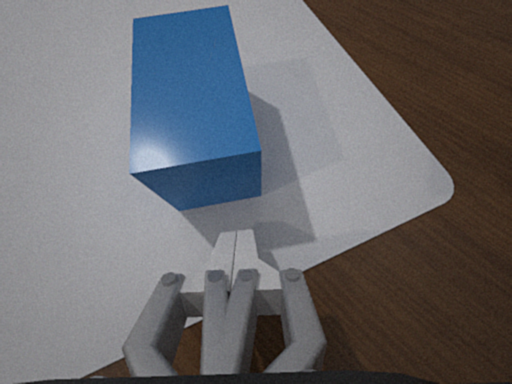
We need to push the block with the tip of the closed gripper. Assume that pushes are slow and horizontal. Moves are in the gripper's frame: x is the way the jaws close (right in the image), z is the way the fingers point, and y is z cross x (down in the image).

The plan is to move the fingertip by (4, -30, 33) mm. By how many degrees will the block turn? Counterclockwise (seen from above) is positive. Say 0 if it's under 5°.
12

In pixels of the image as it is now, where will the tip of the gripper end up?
(244, 156)

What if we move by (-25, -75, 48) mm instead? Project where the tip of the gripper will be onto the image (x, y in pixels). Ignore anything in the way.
(182, 63)

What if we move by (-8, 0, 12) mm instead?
(223, 226)

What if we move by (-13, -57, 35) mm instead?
(207, 103)

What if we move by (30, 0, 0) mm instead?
(302, 239)

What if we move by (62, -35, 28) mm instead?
(360, 145)
